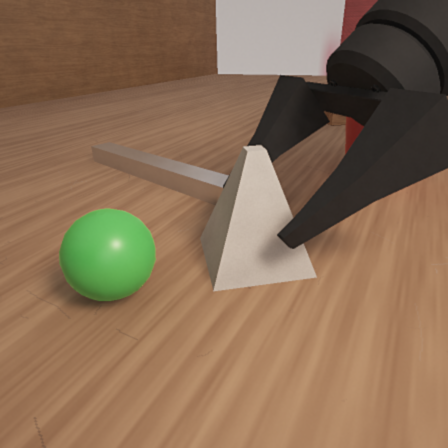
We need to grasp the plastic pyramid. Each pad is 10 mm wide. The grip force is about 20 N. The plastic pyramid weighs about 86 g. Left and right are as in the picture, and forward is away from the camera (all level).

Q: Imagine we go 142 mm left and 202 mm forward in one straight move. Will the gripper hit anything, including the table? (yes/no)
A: yes
